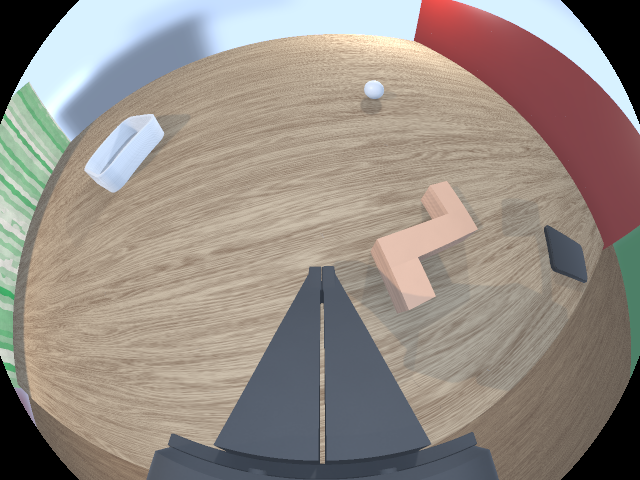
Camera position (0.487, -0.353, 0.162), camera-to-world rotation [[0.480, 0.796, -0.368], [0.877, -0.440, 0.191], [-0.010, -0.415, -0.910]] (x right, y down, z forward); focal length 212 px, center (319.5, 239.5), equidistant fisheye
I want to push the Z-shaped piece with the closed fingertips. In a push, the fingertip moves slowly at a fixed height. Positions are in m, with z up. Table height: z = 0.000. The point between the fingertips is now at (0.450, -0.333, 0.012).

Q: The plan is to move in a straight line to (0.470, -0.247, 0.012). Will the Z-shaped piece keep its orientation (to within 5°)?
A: Yes

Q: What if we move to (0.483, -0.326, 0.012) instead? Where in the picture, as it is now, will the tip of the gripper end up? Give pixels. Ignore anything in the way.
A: (353, 306)

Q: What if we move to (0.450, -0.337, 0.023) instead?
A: (317, 271)
